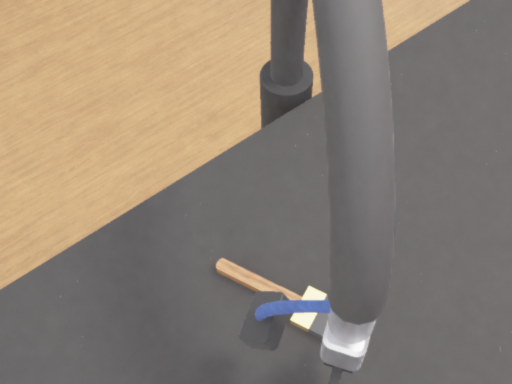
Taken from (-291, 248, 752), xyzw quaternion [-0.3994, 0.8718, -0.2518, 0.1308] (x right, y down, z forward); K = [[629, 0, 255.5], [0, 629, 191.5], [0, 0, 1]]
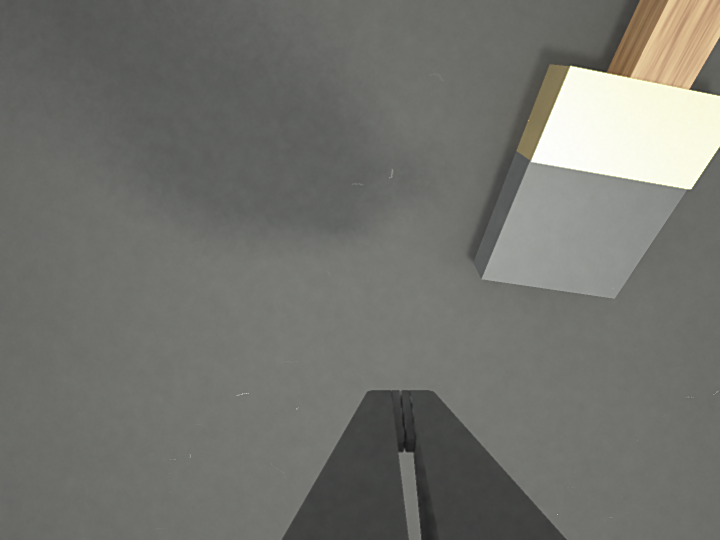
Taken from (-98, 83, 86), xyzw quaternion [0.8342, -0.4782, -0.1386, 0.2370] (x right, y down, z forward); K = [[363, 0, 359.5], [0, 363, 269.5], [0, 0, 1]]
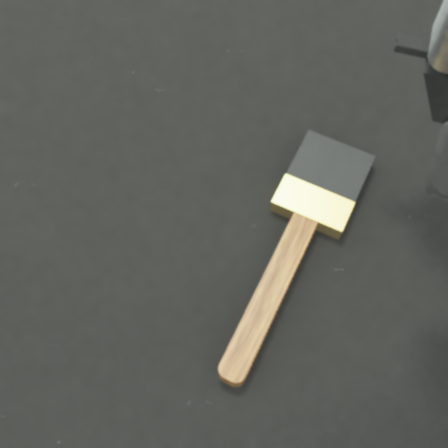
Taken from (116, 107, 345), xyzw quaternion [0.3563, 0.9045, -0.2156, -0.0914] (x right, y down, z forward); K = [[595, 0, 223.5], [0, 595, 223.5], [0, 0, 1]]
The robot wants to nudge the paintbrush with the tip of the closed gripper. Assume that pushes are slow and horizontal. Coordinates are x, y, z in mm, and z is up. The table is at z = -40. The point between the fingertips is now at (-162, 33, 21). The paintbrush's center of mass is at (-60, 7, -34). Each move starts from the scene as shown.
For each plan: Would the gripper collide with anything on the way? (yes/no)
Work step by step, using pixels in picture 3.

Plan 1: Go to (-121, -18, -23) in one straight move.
Path of the gripper's tip: (445, 121) to (335, 145)
Height above the table: 61 mm to 17 mm
Nothing is in the way.
Answer: no

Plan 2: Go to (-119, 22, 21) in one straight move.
Path of the gripper's tip: (445, 121) to (391, 148)
Height above the table: 61 mm to 61 mm
Nothing is in the way.
Answer: no
